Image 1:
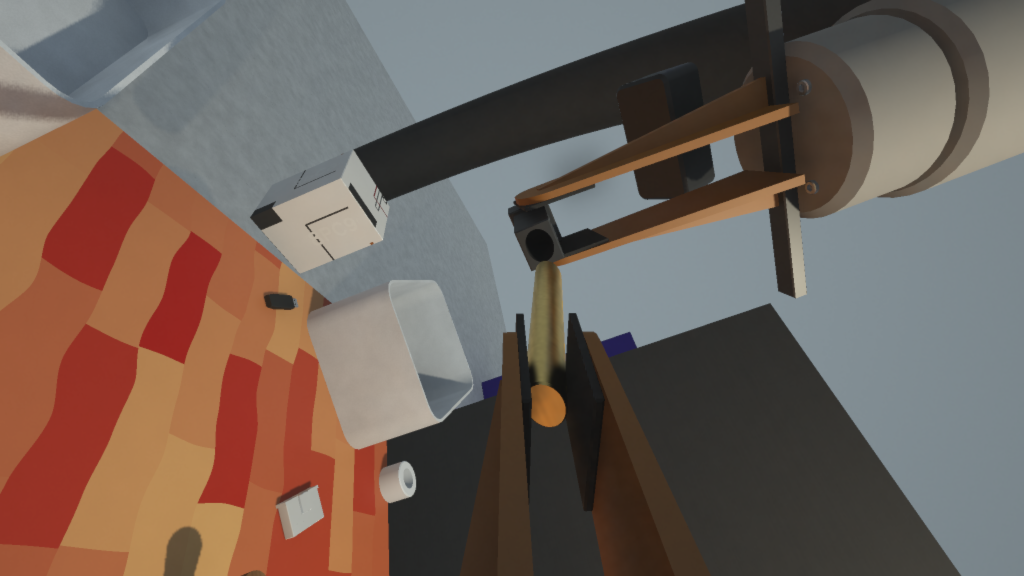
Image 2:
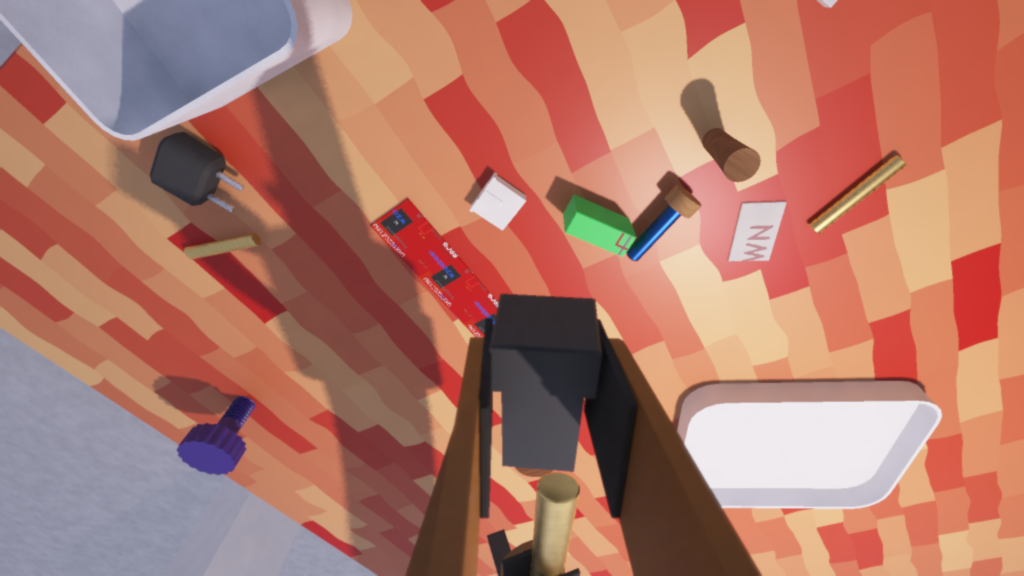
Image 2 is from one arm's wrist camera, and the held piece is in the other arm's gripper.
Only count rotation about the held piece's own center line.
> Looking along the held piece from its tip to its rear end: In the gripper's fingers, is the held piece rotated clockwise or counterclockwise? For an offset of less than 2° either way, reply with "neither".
Clockwise

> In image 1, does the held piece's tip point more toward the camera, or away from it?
Away
